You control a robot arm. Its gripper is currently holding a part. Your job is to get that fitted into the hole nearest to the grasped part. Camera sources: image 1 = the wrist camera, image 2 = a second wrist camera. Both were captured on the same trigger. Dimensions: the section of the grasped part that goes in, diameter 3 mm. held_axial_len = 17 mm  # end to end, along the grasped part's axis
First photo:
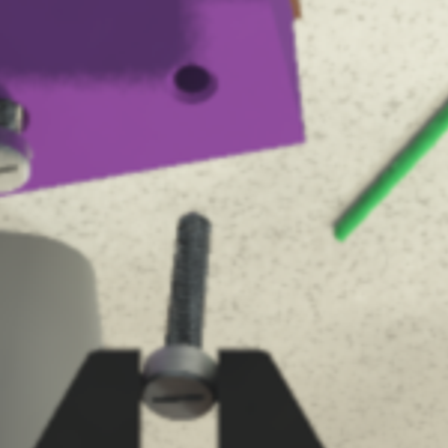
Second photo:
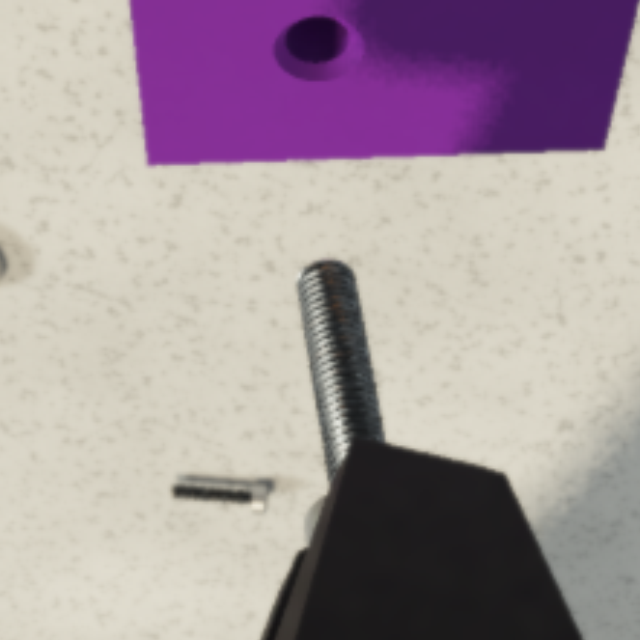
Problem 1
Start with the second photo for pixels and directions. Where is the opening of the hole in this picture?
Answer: [319, 49]
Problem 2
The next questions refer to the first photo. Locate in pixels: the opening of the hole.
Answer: [191, 83]
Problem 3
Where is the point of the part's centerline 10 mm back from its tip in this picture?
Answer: [185, 320]
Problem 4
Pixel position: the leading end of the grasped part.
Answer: [194, 223]
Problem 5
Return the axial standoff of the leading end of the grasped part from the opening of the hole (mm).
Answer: 15.6
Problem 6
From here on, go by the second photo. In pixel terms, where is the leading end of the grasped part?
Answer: [325, 278]
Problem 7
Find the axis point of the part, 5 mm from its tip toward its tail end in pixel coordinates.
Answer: [339, 355]
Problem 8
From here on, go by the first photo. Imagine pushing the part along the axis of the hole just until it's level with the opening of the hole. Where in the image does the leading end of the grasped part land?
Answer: [193, 98]
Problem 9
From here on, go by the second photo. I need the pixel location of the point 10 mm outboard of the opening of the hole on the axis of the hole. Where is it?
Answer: [344, 192]
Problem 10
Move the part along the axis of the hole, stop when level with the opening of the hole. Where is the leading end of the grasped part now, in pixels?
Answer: [287, 46]
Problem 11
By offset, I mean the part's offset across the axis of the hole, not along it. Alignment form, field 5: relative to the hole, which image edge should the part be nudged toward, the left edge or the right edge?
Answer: Right edge
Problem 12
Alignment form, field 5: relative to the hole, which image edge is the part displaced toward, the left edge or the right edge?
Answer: Left edge
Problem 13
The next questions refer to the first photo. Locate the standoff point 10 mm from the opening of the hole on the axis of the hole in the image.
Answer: [192, 161]
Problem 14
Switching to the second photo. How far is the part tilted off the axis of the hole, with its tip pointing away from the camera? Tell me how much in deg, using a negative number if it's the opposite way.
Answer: 5
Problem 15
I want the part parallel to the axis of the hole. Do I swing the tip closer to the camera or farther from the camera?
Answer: Closer
